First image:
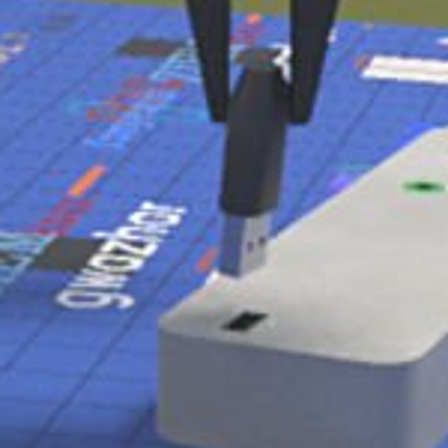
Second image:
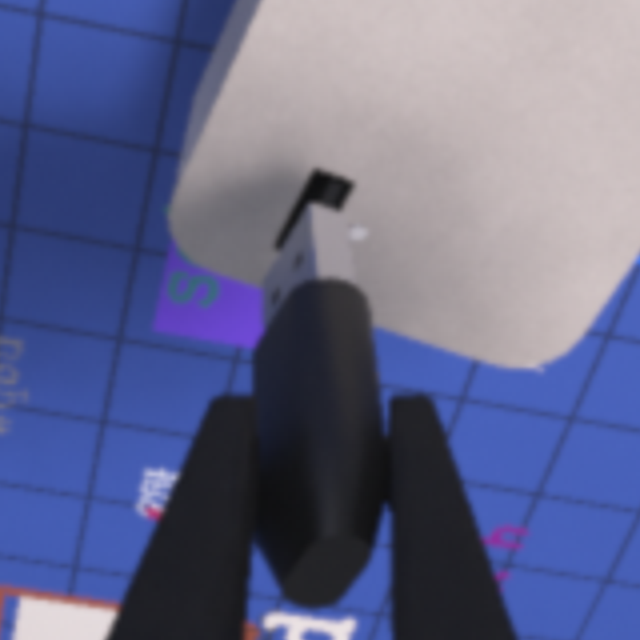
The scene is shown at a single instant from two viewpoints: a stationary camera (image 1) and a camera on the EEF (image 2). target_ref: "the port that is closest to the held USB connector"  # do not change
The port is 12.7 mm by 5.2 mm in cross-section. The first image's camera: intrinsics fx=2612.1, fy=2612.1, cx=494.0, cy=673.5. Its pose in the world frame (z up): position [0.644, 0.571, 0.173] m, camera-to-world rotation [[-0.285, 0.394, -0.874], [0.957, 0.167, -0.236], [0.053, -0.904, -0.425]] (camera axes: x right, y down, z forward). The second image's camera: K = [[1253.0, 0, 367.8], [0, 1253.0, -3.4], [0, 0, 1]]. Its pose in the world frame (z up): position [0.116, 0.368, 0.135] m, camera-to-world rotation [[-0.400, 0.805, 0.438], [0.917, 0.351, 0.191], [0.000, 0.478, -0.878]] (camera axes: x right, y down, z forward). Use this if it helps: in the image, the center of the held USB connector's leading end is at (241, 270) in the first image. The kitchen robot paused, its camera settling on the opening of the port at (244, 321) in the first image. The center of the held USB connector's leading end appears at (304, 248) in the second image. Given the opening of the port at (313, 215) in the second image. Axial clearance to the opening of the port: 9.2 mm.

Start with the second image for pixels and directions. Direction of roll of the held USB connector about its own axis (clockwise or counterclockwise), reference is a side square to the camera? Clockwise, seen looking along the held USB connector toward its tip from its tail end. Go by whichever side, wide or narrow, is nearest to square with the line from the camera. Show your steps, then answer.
Across its tip, its midline runs from (285, 242) to (323, 254)
Square to the camera, that would run from (283, 250) to (325, 246)
So it's rolled about 29° clockwise
So: clockwise

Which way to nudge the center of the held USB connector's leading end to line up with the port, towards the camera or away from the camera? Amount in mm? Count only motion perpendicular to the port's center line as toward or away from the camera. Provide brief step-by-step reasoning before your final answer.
The second image: tip at (304, 248), port at (313, 215)
The first image: tip at (241, 270), port at (244, 321)
Let g be the gap along the axis, d the offset away from the second image's camera, and s the offset to the right in the second image
s ≈ -0.8 mm
In the second image it looks 3.5 mm out along the axis: 0.62 g + 0.78 d = 3.5
In the first image it looks 9.6 mm out along the axis: 0.95 g - 0.3 d - 0.01 s = 9.6
Solving: g = 9.2 mm, d = -2.8 mm
So: 2.8 mm away

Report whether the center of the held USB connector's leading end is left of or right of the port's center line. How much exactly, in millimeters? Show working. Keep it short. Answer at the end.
Tip at (304, 248), port at (313, 215)
Gap along the axis ≈ 9.2 mm
Pushed straight in, it lands at (307, 195)
Its miss has a component of 6.9 px left
Scale that way ≈ 8.85 px/mm
Offset = 6.9 / 8.85 = 0.8 mm
So: 0.8 mm left

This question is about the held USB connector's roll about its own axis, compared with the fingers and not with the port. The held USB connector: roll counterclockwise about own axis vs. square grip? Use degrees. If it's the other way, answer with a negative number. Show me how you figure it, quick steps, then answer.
Across its tip, its midline runs from (285, 242) to (323, 254)
Square in the fingers, that would run from (283, 249) to (325, 247)
So it's rolled about 28° clockwise
So: -28

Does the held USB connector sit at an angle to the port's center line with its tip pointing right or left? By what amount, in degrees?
5° left

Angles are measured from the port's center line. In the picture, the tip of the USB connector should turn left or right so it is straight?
right

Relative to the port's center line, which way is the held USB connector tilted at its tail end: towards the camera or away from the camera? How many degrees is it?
1° away
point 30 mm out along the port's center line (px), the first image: (246, 165)
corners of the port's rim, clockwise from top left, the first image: (219, 329), (244, 310), (270, 314), (245, 333)
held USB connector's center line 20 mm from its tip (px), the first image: (252, 166)
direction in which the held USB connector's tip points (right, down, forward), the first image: [-0.14, 0.89, 0.43]
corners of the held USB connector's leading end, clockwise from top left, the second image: (310, 200), (348, 214), (298, 294), (260, 281)
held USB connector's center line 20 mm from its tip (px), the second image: (314, 392)
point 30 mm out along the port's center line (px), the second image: (301, 420)
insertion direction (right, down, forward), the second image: [0.00, -0.48, 0.88]
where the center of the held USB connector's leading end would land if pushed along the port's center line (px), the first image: (241, 316)
